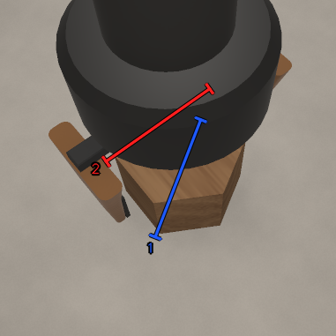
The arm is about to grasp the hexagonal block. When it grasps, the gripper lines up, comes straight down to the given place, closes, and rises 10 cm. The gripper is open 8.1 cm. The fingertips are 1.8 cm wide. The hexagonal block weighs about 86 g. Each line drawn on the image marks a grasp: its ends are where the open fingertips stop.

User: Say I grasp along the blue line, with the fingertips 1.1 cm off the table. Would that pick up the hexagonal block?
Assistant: Yes.
